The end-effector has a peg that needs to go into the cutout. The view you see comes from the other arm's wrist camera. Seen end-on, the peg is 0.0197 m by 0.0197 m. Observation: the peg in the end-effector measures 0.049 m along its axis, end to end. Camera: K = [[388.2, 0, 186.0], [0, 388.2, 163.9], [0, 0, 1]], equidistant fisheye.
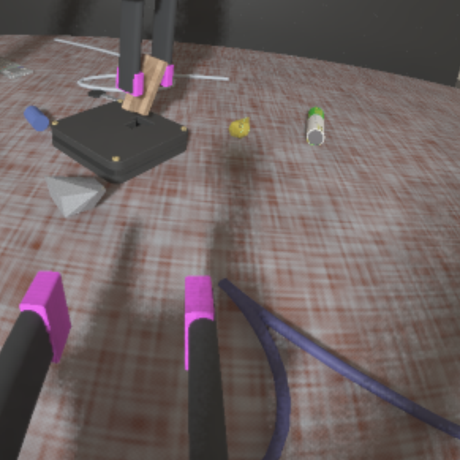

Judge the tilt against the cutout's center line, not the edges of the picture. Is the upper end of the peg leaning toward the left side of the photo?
No
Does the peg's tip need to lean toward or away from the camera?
It needs to lean away from the camera.
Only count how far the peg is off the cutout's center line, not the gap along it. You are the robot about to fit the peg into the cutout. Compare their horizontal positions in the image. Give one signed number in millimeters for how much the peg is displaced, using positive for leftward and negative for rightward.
+4.5 mm
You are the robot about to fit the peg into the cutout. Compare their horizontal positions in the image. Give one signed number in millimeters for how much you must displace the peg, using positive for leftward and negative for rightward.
-4.5 mm
